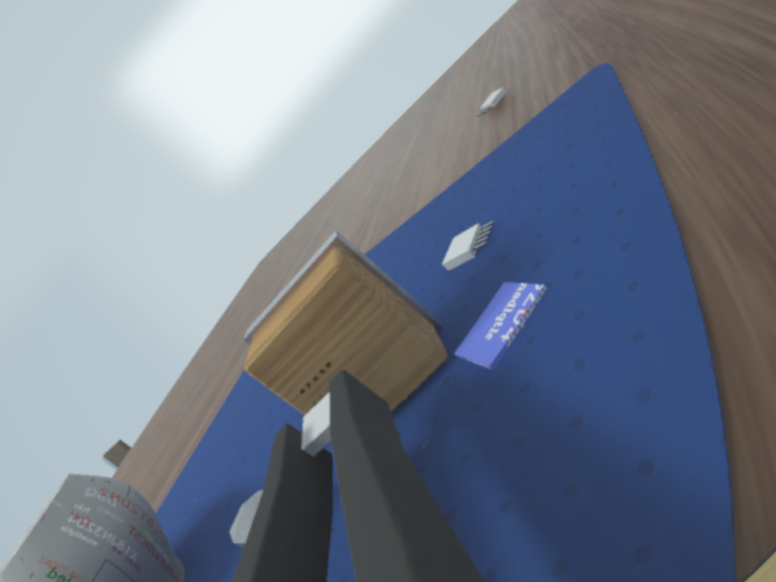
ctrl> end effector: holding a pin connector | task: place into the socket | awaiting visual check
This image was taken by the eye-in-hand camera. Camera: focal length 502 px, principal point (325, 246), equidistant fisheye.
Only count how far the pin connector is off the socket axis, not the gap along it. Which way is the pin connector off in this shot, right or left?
It's off to the right.

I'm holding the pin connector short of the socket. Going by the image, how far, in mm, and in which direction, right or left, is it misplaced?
4.0 mm, right
